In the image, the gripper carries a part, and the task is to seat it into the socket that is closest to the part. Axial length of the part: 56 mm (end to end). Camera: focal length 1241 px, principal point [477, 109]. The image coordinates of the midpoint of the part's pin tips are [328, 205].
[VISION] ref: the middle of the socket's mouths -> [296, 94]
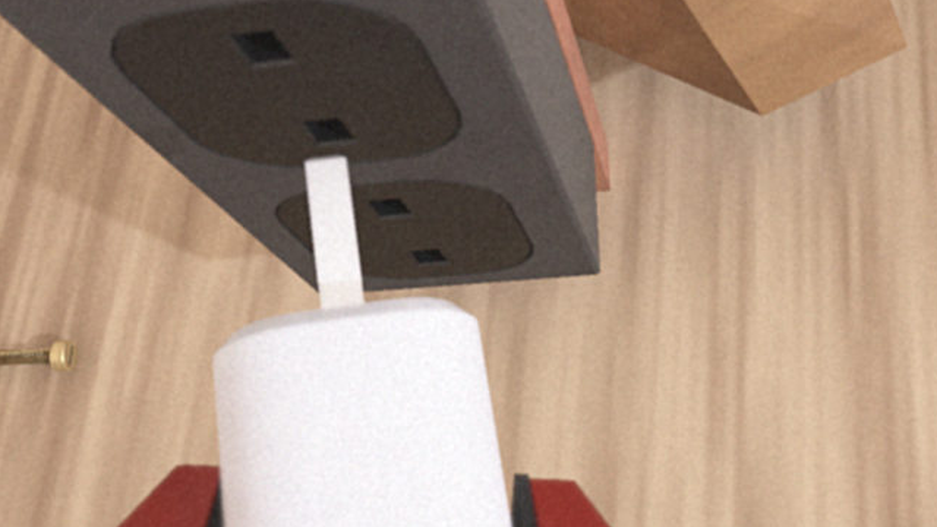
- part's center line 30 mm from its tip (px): [361, 482]
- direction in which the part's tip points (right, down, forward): [-0.16, -0.90, 0.41]
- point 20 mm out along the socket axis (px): [286, 261]
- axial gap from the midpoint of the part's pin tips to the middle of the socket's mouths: 13 mm
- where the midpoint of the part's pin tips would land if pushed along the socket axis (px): [333, 99]
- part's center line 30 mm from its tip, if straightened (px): [315, 485]

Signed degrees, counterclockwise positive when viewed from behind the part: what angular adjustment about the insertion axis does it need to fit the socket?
+17

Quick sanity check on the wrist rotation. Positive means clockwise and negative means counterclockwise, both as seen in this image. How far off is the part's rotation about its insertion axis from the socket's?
17°

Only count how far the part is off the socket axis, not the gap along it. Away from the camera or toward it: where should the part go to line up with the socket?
Toward it

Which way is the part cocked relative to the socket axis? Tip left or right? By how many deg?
left, 9°

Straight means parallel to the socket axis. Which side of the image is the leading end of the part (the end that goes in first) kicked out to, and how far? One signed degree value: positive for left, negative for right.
9°
